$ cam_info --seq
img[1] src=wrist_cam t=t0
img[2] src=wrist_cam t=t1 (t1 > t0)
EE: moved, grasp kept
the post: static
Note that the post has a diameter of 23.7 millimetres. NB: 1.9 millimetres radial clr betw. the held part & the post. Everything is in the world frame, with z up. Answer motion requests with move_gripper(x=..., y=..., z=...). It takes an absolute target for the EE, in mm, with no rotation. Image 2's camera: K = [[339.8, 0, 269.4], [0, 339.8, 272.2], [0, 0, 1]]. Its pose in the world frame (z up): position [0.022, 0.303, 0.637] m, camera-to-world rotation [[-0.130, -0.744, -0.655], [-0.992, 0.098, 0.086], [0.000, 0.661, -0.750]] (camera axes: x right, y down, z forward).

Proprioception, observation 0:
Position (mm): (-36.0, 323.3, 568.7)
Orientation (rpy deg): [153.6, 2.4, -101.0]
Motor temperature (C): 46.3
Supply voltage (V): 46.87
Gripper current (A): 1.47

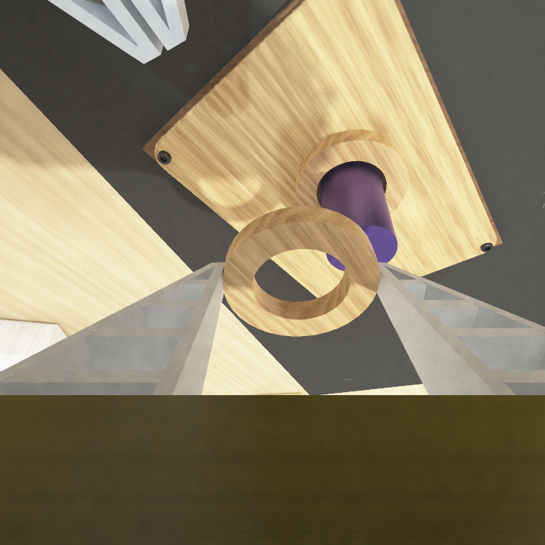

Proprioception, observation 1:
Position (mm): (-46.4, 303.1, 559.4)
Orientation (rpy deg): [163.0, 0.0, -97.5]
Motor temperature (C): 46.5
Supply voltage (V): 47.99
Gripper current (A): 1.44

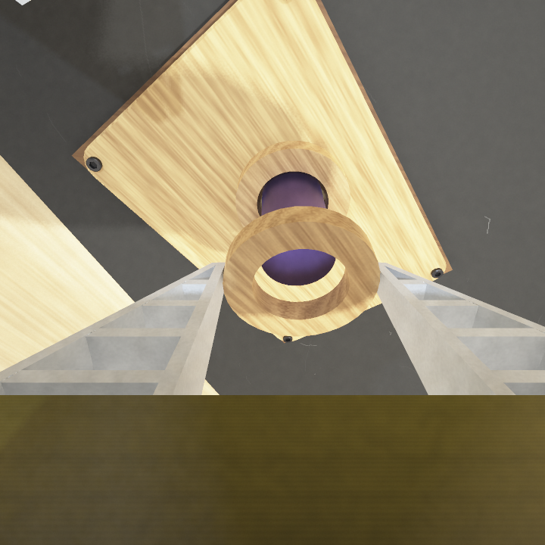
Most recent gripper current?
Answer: 1.44 A
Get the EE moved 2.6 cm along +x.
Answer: move_gripper(x=-20.4, y=303.1, z=559.4)
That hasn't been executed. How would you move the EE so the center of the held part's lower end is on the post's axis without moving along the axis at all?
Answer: move_gripper(x=-46.7, y=303.1, z=559.4)
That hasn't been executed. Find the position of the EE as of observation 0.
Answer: (-36.0, 323.3, 568.7)
